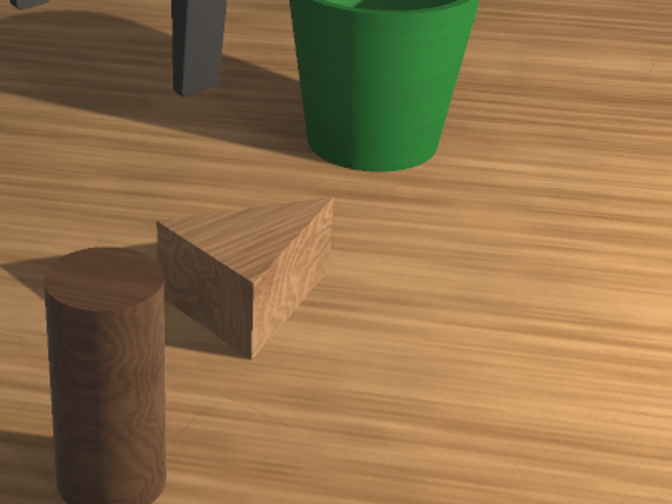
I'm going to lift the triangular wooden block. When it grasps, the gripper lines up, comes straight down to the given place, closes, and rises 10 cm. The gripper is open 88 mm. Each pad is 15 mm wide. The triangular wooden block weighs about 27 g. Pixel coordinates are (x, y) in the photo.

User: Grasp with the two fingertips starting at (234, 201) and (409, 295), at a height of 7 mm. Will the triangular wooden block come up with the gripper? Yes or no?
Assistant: Yes
